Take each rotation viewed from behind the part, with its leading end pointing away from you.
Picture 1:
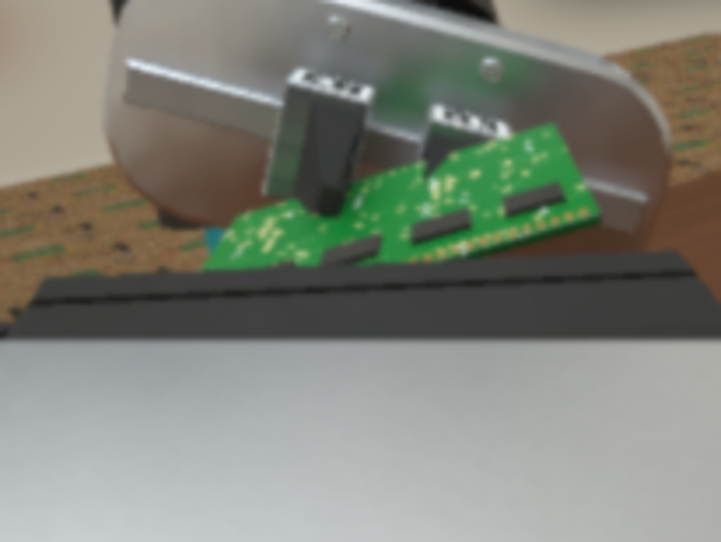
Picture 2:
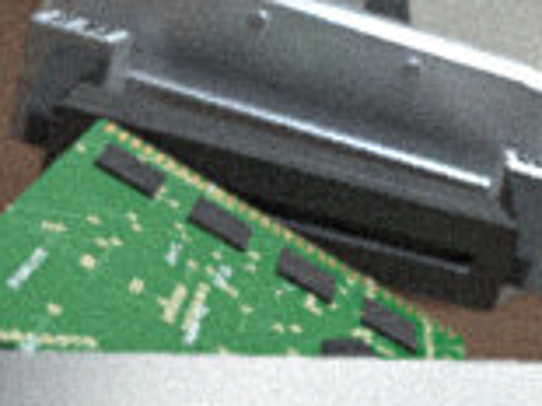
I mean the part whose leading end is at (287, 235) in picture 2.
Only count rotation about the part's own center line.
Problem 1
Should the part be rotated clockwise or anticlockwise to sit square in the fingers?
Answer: anticlockwise

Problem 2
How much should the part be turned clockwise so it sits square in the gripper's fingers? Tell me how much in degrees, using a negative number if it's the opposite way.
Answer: -31.5
